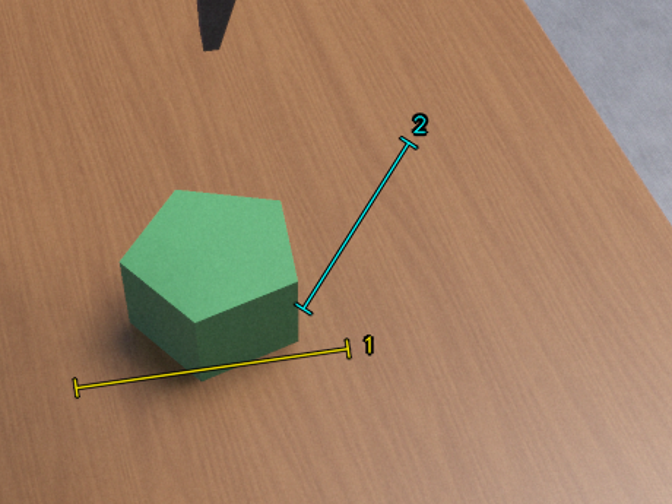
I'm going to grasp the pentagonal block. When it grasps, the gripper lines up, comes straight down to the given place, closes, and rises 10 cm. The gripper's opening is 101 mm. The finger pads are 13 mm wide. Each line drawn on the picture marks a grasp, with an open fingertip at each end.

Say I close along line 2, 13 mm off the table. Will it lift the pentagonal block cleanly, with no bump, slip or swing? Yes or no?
No
